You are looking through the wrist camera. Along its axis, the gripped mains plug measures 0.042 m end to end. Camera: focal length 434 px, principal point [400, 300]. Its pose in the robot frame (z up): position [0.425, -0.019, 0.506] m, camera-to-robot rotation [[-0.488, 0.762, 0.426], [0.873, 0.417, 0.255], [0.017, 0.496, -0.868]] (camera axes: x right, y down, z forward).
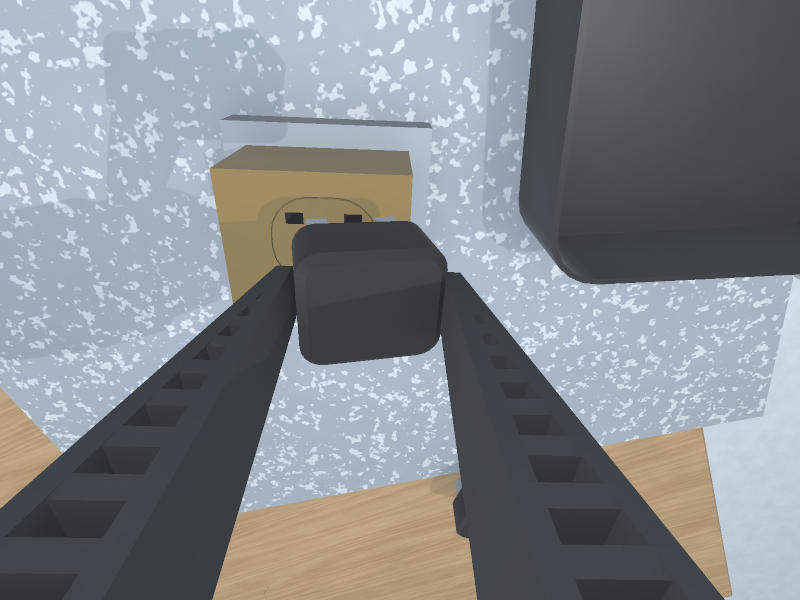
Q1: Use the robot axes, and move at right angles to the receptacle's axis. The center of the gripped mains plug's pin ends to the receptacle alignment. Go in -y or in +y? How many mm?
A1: -y, 7.6 mm
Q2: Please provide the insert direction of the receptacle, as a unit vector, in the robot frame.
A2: [0.00, 0.00, -1.00]
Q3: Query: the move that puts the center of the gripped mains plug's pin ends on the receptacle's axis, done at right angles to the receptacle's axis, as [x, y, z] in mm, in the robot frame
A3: [11.3, -7.6, 0.0]
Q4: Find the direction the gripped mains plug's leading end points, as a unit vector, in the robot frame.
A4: [0.12, -0.19, -0.97]
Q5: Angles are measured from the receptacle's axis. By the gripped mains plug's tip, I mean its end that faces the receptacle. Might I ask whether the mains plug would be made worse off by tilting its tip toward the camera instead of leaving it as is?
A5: No
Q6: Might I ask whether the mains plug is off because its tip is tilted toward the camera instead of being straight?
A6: No
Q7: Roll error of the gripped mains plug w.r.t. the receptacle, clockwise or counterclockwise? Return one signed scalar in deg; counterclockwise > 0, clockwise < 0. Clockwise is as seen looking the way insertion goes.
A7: -0.7
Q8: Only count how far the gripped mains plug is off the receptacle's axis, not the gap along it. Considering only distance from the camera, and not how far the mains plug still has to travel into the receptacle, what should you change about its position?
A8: Move it farther from the camera
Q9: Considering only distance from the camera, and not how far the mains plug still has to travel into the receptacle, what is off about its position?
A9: It is too close to the camera
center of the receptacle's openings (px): [324, 242]
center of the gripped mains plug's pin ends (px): [350, 250]
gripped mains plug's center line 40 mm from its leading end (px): [373, 308]
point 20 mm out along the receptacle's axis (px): [317, 264]
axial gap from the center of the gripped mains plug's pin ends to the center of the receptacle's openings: 22.2 mm
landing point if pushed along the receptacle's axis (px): [355, 227]
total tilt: 13.1°
